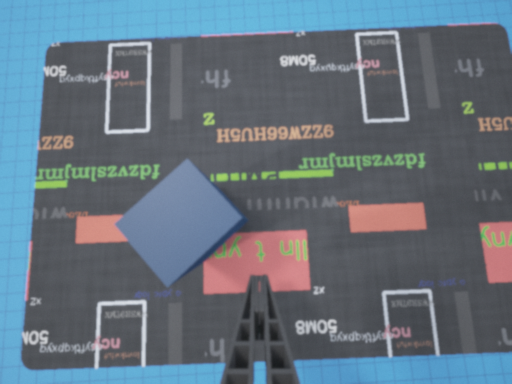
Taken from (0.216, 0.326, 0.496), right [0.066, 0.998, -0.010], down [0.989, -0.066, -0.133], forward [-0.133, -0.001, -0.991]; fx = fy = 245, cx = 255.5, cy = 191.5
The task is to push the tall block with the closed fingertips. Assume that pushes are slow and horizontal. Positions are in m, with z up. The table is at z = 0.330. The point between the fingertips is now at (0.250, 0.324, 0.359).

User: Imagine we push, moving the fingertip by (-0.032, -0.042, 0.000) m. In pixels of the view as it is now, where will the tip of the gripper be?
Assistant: (179, 232)

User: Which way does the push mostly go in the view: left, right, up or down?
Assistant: left

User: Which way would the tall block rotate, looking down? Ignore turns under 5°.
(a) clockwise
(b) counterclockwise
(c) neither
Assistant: a
